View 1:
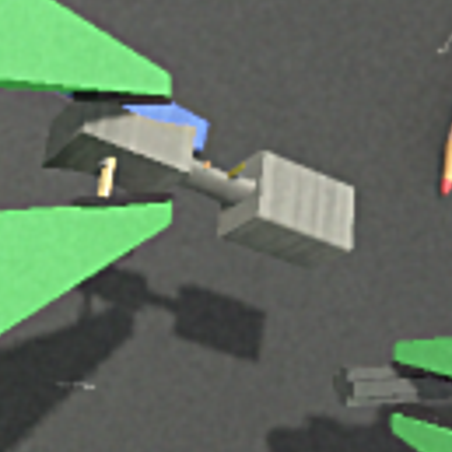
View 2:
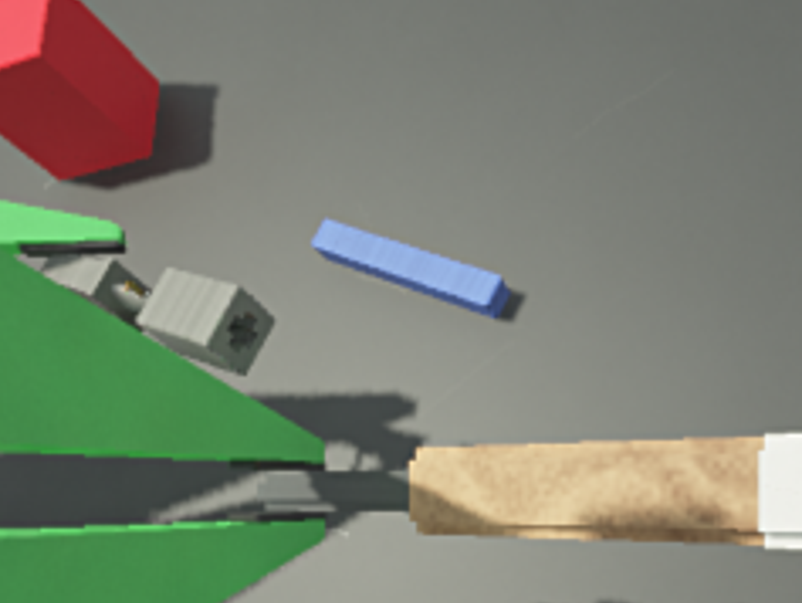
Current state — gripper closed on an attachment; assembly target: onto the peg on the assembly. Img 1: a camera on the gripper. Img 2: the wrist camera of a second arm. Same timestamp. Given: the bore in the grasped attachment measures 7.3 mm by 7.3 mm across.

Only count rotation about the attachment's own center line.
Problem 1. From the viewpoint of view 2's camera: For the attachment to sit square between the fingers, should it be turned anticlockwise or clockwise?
anticlockwise
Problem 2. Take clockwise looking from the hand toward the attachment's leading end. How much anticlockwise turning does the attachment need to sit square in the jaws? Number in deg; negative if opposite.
-23
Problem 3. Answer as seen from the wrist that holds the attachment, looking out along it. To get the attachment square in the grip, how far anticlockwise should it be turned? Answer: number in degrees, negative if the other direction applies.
-23
